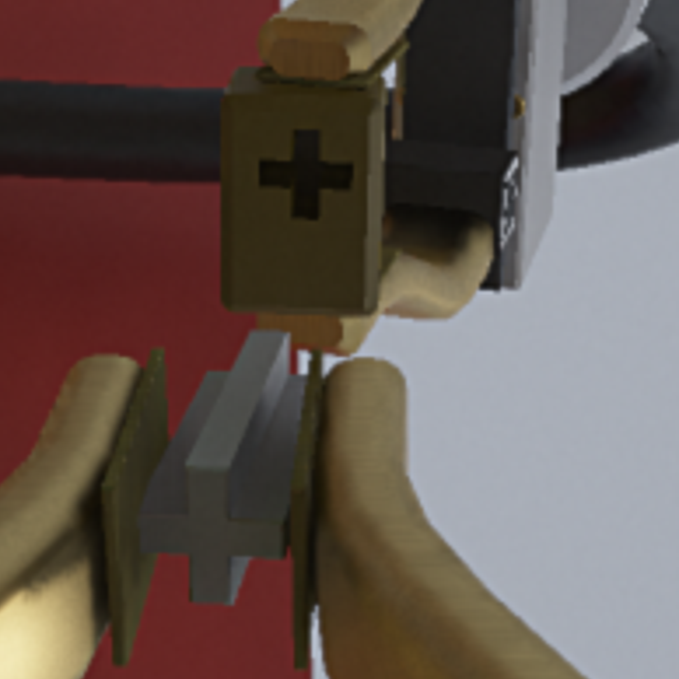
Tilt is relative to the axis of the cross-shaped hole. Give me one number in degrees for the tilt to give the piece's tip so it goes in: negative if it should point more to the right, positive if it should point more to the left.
+5.2°

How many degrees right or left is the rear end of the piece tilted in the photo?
5.2° left.

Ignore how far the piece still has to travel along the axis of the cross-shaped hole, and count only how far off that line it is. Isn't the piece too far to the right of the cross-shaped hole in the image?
Yes

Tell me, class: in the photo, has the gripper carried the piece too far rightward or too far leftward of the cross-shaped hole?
It has carried it too far rightward.
